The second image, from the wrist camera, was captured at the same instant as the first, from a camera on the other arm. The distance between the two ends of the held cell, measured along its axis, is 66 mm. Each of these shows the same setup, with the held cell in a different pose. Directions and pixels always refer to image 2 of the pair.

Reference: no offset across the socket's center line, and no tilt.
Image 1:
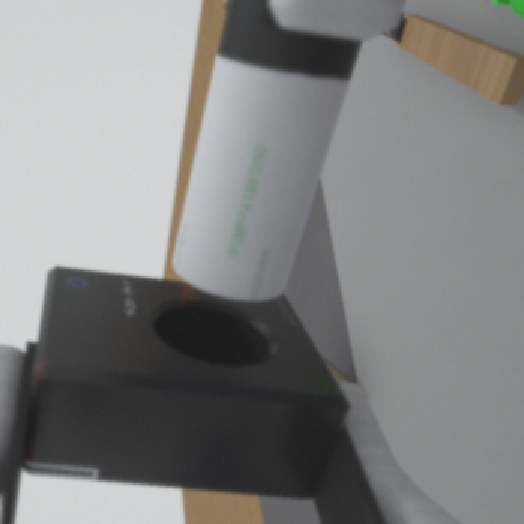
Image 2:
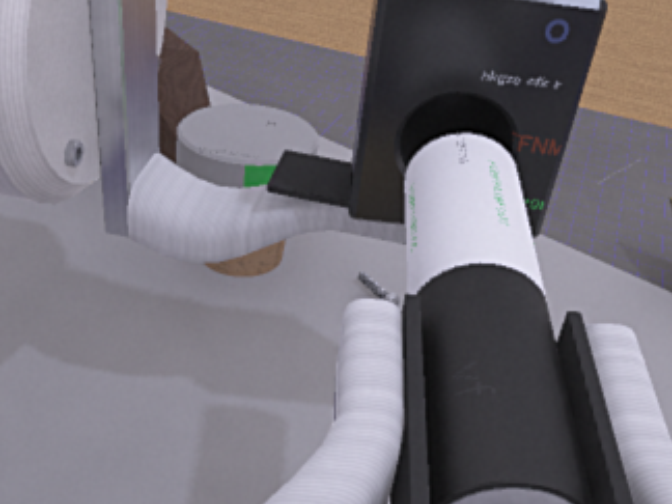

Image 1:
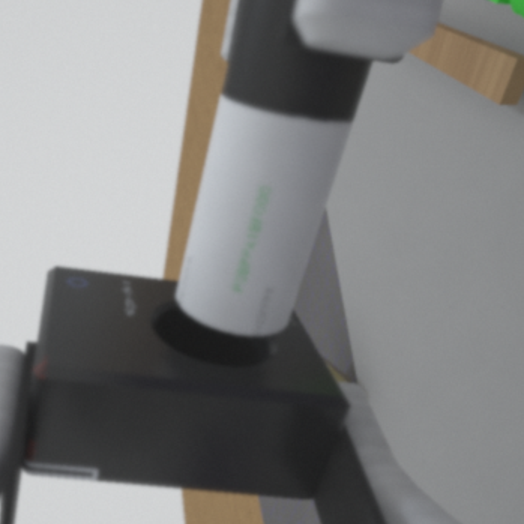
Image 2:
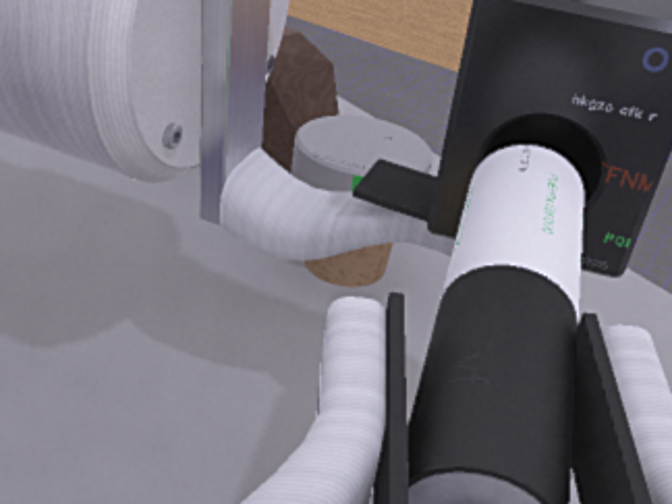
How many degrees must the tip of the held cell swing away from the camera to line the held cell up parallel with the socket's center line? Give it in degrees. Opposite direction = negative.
0
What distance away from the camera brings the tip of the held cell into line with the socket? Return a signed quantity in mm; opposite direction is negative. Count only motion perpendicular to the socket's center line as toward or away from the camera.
-1
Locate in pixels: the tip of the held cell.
(526, 193)
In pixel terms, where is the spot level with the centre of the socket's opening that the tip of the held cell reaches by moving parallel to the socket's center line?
(528, 176)

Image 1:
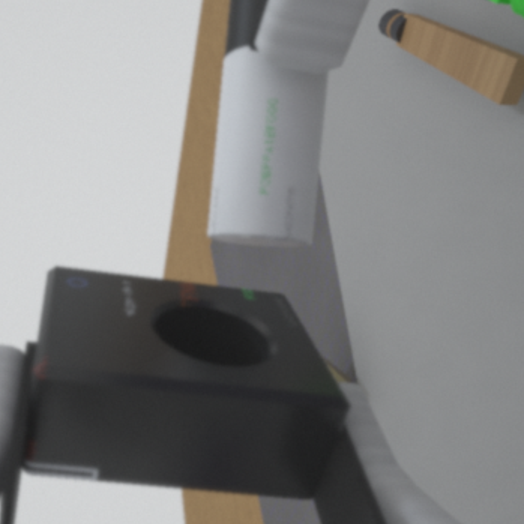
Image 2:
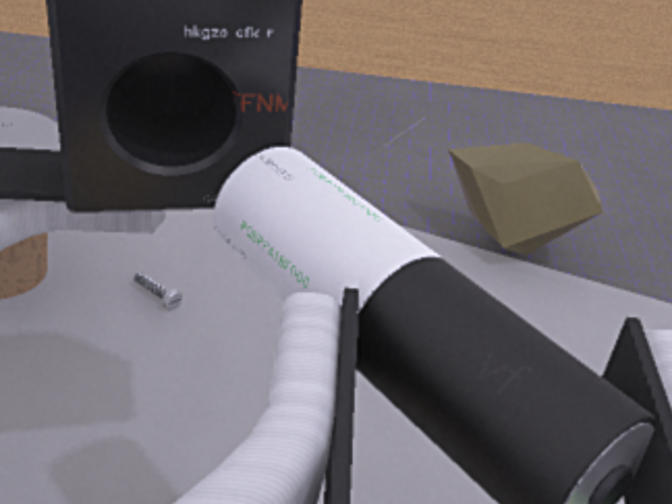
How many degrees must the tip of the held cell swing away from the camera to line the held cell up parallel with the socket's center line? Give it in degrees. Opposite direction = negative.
+3
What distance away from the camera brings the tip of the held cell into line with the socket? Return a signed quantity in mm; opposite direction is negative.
-10
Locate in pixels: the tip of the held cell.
(264, 199)
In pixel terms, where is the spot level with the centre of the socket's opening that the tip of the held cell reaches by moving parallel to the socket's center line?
(254, 159)

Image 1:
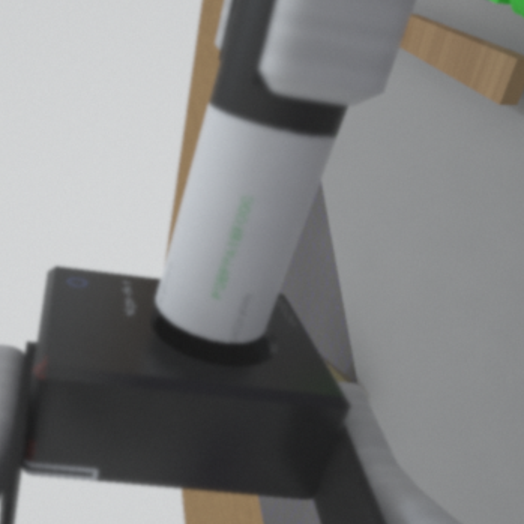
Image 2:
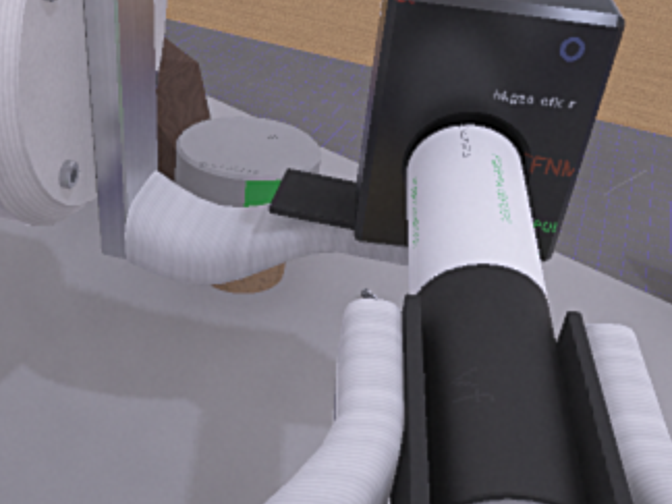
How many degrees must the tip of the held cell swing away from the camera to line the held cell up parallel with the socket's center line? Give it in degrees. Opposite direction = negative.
+3
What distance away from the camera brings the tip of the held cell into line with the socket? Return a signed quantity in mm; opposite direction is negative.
+2
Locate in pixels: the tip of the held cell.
(463, 171)
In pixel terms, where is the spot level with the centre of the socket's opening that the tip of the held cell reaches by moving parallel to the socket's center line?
(462, 160)

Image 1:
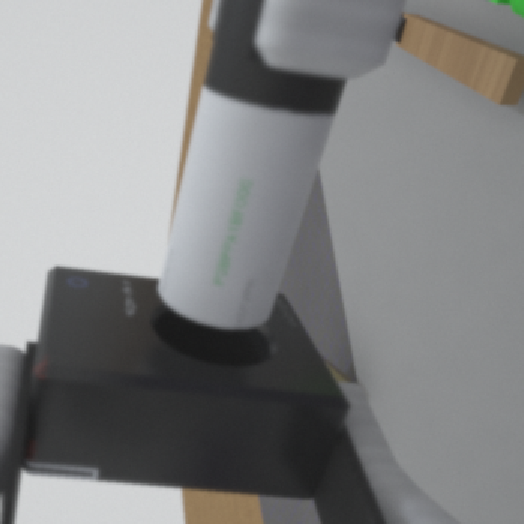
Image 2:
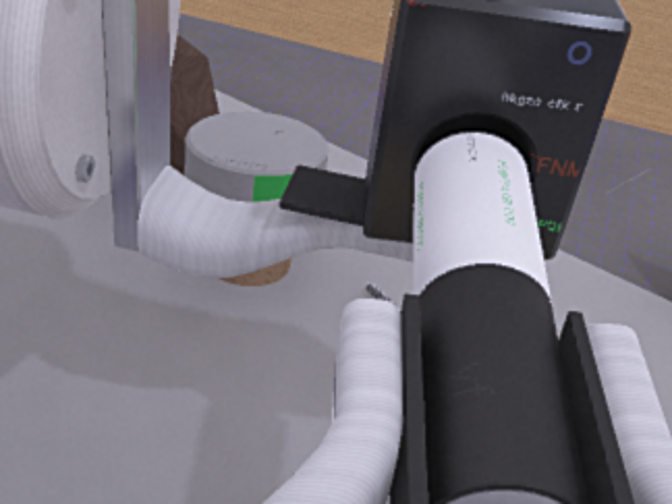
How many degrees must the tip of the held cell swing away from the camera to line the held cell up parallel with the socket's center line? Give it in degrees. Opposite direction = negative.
0
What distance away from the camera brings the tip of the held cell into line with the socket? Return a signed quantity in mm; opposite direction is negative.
+2
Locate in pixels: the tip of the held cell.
(470, 179)
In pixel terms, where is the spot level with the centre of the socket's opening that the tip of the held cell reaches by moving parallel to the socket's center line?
(468, 159)

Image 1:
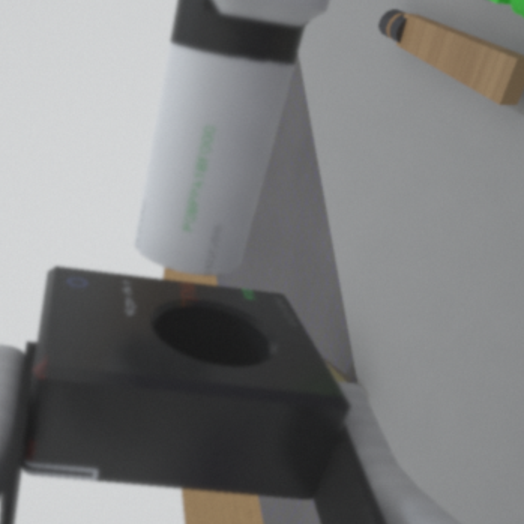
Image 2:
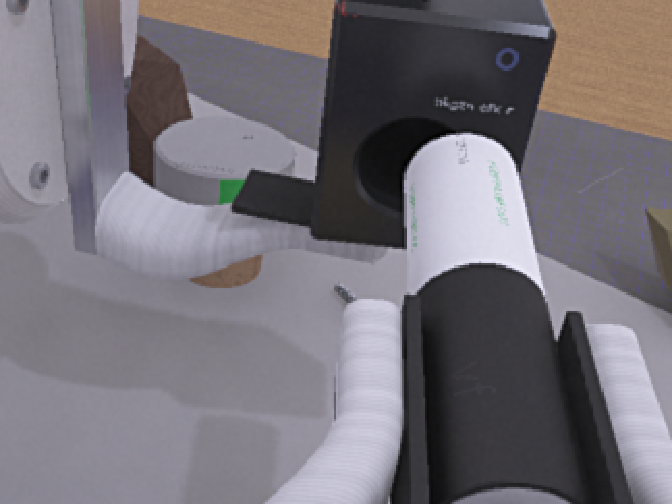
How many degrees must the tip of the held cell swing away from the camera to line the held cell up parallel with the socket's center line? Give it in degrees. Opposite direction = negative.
0
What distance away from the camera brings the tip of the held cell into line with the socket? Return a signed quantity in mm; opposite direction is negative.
+4
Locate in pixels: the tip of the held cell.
(460, 181)
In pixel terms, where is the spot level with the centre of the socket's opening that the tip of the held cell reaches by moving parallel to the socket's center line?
(456, 147)
